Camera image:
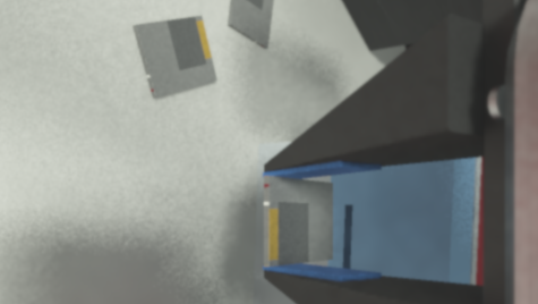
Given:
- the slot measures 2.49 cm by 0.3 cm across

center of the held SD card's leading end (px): (330, 221)
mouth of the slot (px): (347, 241)
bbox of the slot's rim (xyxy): [342, 204, 352, 278]
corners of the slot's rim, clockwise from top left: (345, 204), (352, 204), (349, 278), (342, 277)
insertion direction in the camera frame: [0.61, 0.00, 0.79]
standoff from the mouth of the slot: 15 mm
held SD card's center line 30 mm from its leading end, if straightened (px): (270, 221)
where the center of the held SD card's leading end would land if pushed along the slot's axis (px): (353, 221)
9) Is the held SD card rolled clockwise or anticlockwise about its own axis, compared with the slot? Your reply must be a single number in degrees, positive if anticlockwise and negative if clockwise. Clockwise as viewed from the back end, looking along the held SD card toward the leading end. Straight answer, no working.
3
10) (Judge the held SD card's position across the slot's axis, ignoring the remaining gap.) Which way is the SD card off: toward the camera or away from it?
Toward the camera, 3 mm.
